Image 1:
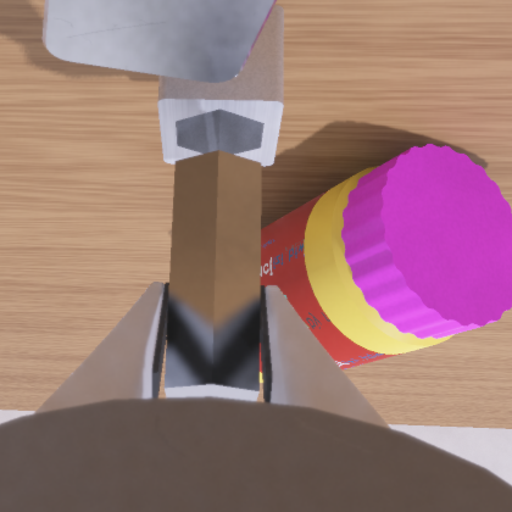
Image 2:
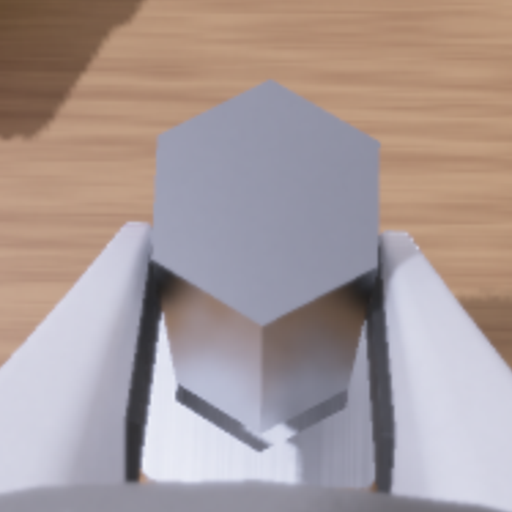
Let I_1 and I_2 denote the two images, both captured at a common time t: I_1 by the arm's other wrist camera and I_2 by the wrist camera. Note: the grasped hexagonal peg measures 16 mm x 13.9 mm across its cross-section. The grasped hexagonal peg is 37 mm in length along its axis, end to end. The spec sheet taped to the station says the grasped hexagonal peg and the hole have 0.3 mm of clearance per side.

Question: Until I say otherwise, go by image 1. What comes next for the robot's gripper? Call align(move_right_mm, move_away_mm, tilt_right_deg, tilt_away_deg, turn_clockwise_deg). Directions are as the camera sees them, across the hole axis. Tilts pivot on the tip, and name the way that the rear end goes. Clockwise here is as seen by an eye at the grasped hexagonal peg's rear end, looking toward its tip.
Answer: align(0.0, 0.0, 0, 0, 0)
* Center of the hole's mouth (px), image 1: (219, 134)
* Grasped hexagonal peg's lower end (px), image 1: (217, 173)
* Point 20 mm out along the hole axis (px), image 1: (215, 245)
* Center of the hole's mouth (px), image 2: (262, 355)
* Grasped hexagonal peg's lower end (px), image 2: (263, 337)
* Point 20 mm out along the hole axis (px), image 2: (264, 297)
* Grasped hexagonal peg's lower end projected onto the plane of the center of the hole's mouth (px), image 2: (262, 356)
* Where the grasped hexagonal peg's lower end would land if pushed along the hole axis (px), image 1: (219, 134)
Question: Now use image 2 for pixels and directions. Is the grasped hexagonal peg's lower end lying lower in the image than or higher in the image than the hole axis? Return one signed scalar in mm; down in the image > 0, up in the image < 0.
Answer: 0
